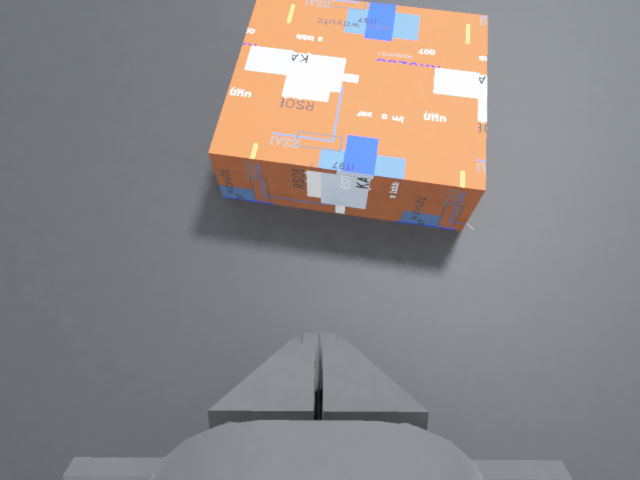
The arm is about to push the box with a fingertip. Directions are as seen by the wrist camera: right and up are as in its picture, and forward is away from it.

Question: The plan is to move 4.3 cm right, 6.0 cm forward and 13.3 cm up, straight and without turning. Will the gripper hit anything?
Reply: Yes.

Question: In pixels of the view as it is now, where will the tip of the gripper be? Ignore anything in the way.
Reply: (418, 19)

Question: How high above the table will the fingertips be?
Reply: 1.2 cm

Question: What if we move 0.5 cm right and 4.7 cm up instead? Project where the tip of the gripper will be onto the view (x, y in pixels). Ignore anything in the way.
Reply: (333, 207)
